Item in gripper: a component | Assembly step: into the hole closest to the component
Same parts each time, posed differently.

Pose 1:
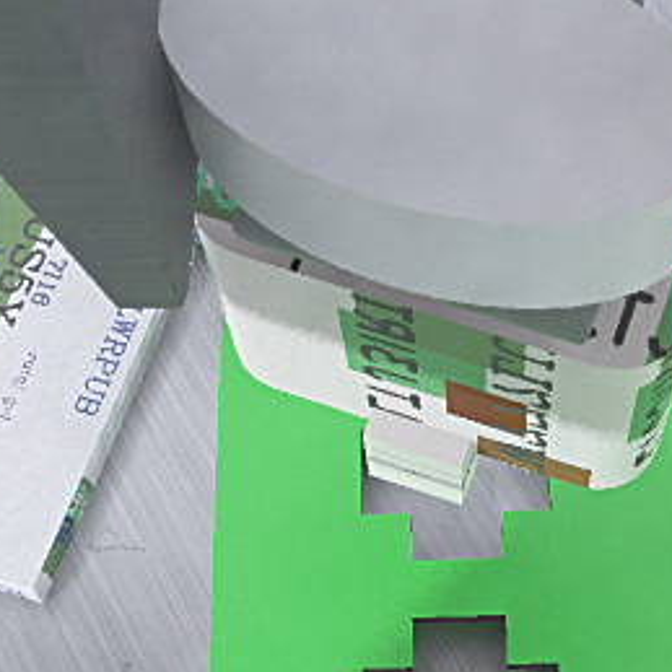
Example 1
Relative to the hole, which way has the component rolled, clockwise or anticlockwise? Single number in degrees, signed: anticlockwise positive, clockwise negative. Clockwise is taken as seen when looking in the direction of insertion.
-21
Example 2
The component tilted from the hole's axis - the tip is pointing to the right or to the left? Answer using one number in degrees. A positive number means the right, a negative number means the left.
0
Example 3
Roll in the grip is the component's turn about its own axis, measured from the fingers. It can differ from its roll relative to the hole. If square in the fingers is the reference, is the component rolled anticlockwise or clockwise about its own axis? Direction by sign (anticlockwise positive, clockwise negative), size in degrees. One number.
-19
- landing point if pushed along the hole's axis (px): (455, 488)
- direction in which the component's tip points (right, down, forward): [0.00, 0.40, 0.92]
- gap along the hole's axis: 23.4 mm

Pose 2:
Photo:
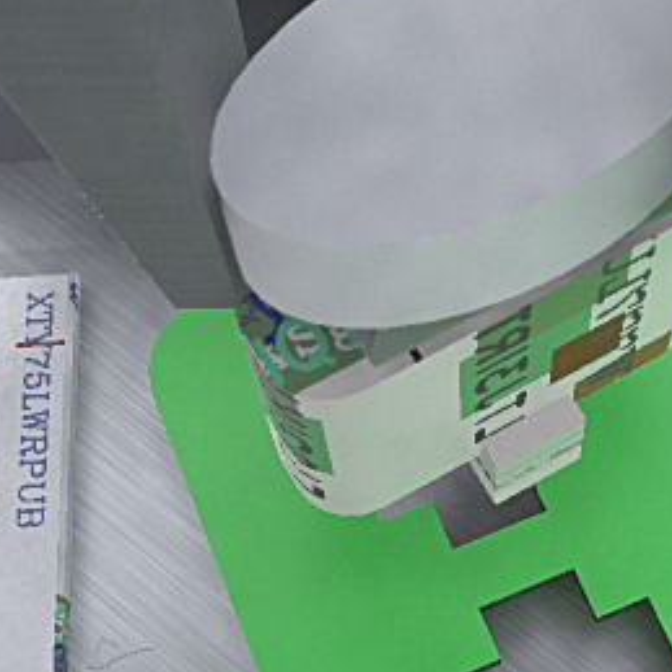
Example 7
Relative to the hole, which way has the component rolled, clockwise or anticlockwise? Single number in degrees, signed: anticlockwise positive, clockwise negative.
7
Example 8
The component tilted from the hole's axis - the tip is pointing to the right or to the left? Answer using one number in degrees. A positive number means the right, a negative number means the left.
0
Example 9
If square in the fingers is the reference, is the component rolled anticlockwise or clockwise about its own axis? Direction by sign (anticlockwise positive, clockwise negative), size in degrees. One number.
30
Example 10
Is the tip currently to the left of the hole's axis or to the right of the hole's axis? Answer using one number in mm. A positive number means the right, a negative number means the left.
2.5
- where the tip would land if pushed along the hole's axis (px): (484, 425)
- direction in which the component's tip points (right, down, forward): [0.00, 0.40, 0.92]
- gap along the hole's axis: 6.0 mm

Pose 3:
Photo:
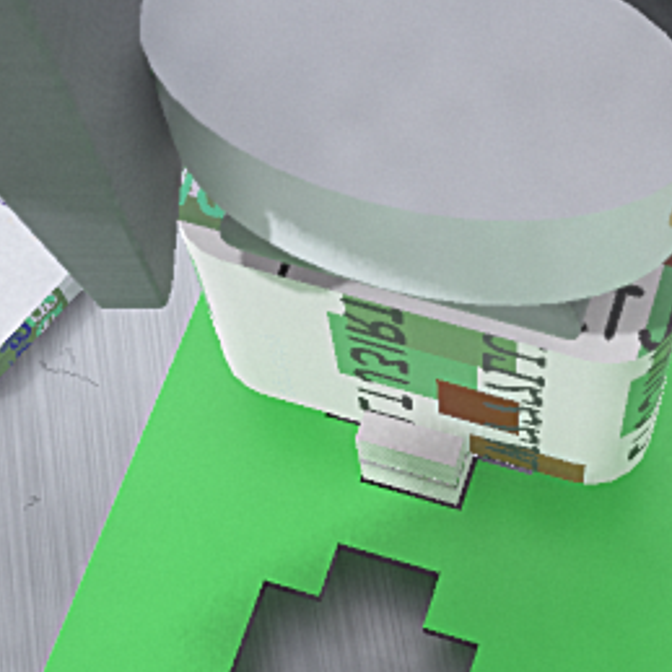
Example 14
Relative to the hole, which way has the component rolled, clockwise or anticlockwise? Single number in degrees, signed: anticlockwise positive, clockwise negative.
0
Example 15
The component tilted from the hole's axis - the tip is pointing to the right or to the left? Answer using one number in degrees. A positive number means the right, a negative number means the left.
0
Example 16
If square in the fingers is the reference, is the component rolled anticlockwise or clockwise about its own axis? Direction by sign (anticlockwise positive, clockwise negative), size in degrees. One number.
-17
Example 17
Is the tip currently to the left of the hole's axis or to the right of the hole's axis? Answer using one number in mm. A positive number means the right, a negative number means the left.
-0.1
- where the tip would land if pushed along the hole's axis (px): (442, 401)
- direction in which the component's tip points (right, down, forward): [0.00, 0.40, 0.92]
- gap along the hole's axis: 0.2 mm
